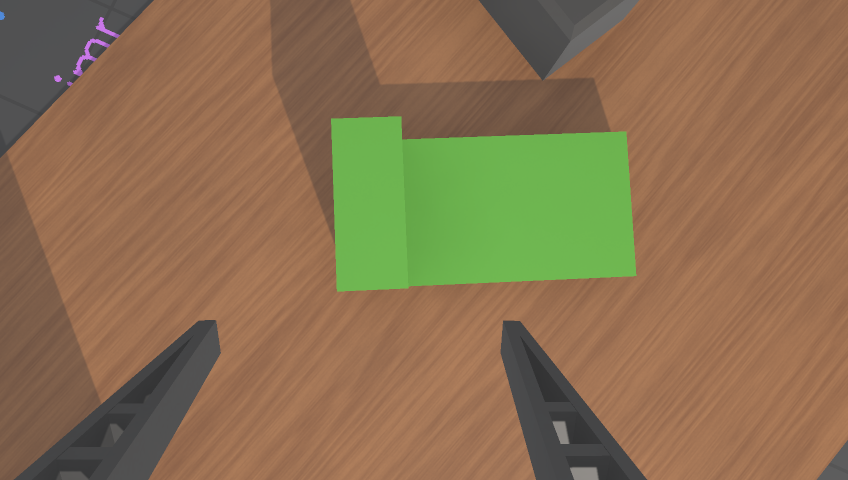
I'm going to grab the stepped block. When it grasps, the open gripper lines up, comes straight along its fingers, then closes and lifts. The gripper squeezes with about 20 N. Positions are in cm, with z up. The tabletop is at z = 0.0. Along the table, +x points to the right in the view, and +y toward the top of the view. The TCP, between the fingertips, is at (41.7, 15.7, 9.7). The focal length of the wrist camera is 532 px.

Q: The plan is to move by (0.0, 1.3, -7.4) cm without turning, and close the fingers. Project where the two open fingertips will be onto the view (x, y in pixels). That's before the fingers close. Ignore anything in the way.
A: (291, 277) and (463, 277)

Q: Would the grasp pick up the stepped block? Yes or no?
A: Yes

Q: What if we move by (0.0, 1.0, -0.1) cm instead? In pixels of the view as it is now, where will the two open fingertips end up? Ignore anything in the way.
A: (221, 288) and (500, 289)

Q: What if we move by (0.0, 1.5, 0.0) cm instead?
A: (220, 267) and (501, 268)

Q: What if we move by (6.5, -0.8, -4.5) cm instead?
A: (485, 347) and (685, 346)

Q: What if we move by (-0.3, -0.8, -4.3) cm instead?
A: (259, 346) and (467, 346)

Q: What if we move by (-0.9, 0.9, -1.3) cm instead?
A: (198, 295) and (454, 295)

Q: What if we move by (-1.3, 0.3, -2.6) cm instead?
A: (205, 315) and (438, 315)
